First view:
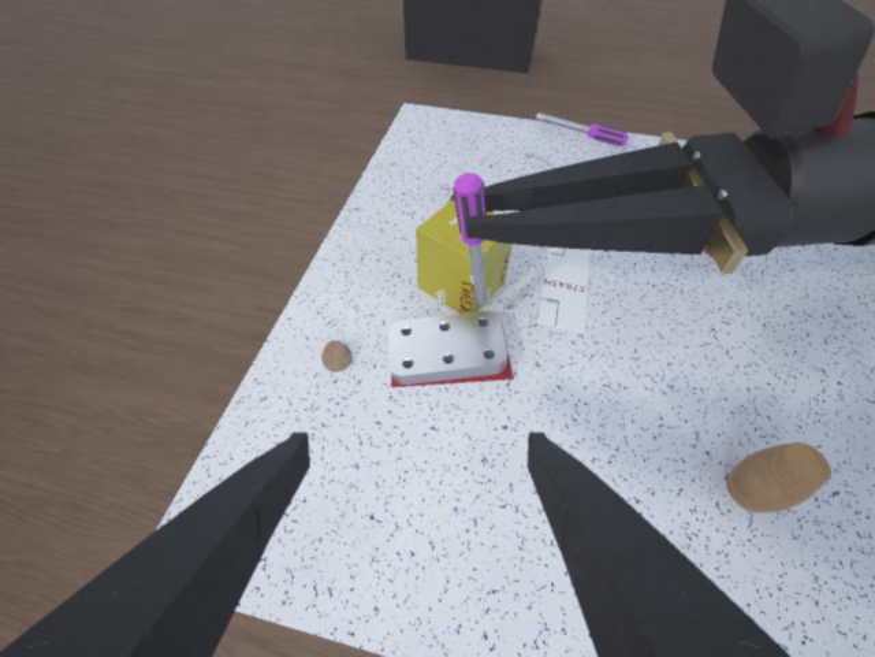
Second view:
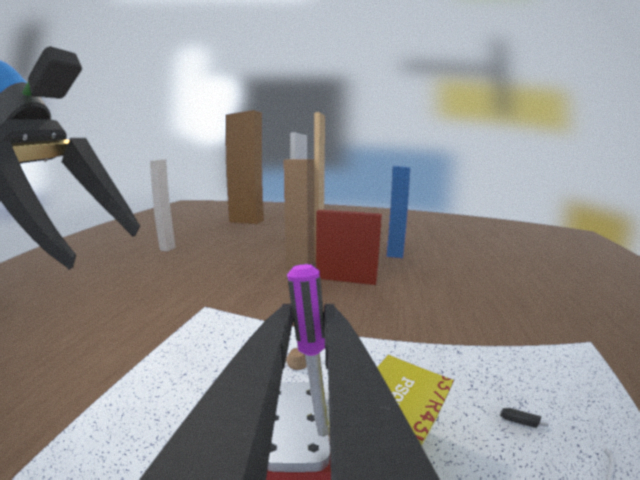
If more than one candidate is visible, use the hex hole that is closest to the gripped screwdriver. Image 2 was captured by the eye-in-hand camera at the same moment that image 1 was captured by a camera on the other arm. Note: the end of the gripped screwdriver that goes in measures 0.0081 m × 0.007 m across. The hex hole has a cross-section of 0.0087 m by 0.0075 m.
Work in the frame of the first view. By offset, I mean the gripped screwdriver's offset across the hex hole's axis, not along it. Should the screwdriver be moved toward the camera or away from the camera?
toward the camera

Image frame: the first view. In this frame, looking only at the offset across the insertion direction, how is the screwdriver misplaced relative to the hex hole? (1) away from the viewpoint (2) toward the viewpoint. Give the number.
1

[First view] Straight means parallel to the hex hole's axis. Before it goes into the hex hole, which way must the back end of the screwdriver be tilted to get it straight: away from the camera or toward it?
The back end must be tilted 6° away from the camera.

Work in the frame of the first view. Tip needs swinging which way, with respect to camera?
Toward the camera.

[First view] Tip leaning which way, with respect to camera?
Away from the camera.

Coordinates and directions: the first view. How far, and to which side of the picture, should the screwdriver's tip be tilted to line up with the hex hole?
4° to the left
